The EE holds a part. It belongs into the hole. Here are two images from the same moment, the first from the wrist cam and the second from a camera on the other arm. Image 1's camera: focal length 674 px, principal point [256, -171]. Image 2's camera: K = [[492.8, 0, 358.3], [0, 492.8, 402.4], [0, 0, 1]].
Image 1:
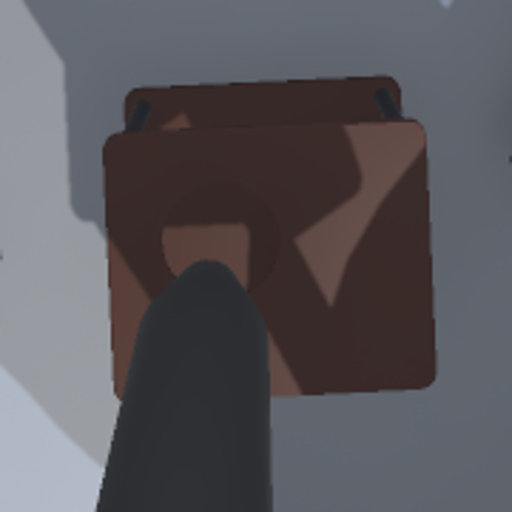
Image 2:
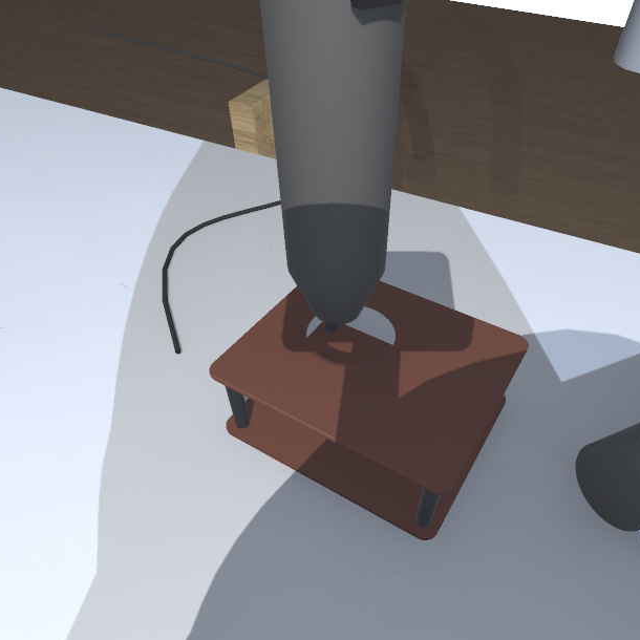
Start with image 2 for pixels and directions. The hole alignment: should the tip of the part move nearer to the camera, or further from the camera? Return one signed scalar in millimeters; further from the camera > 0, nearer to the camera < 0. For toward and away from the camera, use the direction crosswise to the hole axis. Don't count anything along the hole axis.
+2.2
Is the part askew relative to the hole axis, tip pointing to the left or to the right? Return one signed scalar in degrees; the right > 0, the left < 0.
0
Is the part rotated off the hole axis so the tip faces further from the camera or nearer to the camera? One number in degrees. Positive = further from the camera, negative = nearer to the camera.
0
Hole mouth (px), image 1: [220, 243]
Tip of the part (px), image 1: [208, 290]
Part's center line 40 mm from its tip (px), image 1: [192, 444]
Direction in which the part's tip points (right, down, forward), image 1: [0.00, 0.00, 1.00]
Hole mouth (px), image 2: [351, 330]
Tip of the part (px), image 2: [337, 309]
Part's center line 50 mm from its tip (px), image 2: [335, 142]
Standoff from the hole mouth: 10.9 mm
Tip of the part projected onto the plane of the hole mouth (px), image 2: [337, 334]
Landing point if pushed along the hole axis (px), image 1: [210, 260]
